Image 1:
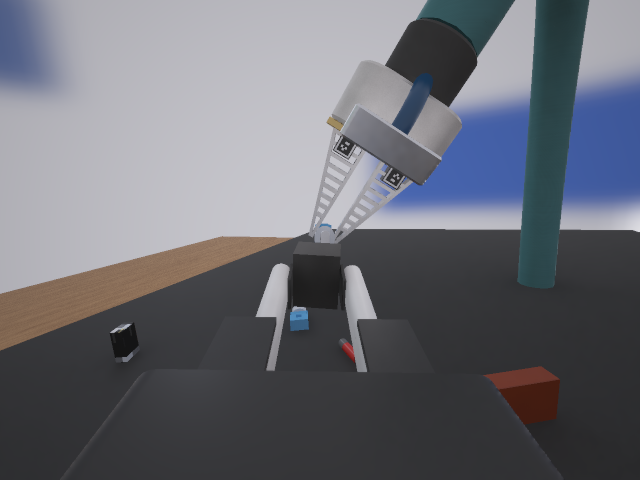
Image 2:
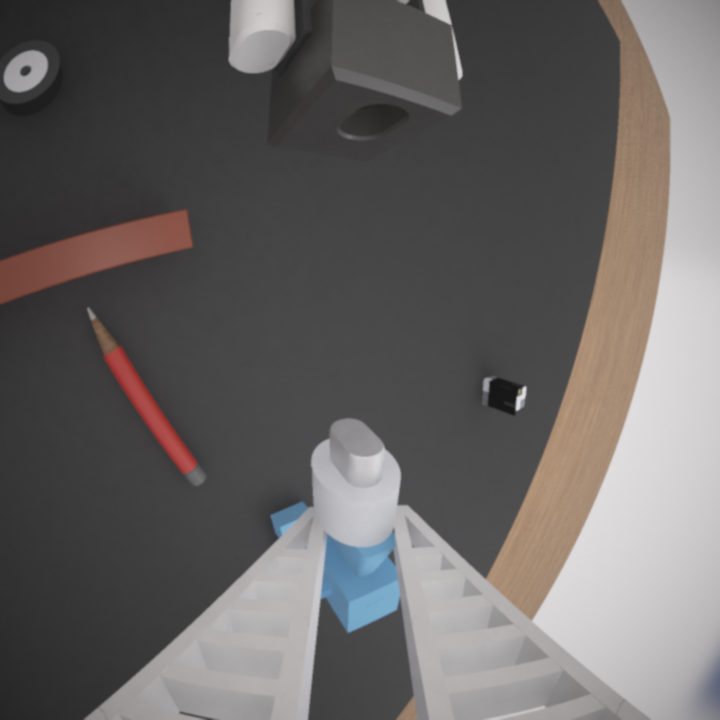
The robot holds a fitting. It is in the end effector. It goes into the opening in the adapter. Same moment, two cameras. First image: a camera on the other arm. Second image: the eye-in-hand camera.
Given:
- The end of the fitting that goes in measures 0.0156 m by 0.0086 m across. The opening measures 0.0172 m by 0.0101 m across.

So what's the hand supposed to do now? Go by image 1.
Tilt the fitting's back end 3° to the right and 17° toward the viewer, pivoting on its tip. Move the fitting 2.5 mm to the left and 5.0 mm toward the viewer. Then slide it straight in.
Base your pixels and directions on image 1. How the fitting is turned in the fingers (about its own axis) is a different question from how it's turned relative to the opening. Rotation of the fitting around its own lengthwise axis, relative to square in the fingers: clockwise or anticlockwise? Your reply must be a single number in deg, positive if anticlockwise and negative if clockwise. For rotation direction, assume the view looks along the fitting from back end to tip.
-29
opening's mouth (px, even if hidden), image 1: [316, 260]
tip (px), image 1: [325, 238]
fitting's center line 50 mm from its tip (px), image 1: [322, 237]
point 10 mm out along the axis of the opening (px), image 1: [318, 255]
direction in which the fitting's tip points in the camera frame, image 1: [0.04, 0.03, -1.00]
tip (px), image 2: [356, 436]
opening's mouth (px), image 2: [371, 123]
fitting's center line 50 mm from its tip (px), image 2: [351, 568]
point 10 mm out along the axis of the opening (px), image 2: [372, 166]
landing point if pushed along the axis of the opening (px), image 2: [352, 131]
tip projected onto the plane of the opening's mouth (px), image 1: [319, 268]
